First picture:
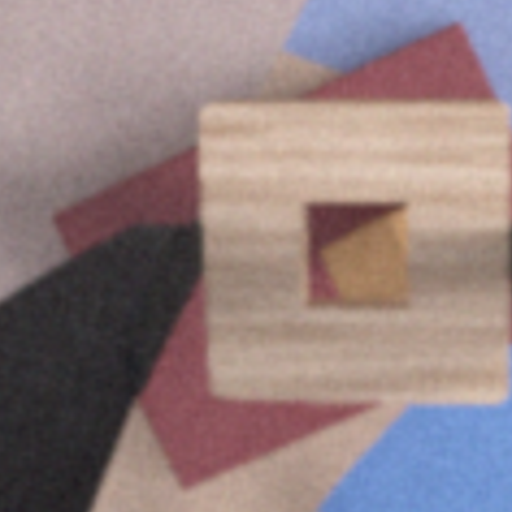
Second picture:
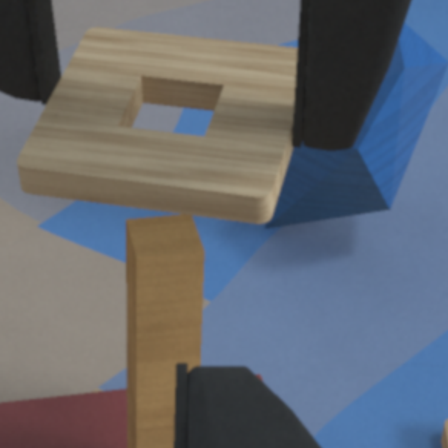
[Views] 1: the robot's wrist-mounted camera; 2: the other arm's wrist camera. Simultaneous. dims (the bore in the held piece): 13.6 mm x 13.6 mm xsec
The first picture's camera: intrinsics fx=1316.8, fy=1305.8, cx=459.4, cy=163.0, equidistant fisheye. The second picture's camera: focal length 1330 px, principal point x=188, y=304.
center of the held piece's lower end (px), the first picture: x=359, y=247
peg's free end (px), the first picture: x=371, y=270
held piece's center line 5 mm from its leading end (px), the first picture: x=354, y=255
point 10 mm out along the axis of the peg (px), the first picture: x=364, y=277
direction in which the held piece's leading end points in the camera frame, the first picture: [0.06, -0.14, 0.99]
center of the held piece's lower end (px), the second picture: x=173, y=132
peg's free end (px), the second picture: x=164, y=234
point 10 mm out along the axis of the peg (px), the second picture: x=165, y=182
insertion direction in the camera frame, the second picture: [-0.02, 0.80, 0.60]
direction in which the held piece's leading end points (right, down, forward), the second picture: [0.04, 0.72, 0.69]
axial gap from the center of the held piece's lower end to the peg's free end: 16.5 mm
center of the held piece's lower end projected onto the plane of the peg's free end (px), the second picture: x=171, y=220
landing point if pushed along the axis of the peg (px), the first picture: x=371, y=238
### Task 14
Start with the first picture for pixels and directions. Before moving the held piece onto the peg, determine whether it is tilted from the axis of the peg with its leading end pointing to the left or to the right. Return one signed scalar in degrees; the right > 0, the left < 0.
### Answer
2
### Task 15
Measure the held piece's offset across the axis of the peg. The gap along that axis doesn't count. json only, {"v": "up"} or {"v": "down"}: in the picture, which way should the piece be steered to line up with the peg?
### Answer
{"v": "down"}
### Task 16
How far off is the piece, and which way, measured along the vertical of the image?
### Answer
4.5 mm toward the top
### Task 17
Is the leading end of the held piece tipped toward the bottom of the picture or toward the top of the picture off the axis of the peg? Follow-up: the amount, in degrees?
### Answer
up, 7°
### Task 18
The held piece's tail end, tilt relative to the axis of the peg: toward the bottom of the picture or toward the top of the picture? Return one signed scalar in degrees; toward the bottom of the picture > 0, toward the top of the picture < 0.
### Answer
7
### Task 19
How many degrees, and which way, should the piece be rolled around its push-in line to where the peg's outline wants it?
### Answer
25° counterclockwise.
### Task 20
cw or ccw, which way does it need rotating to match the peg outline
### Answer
ccw
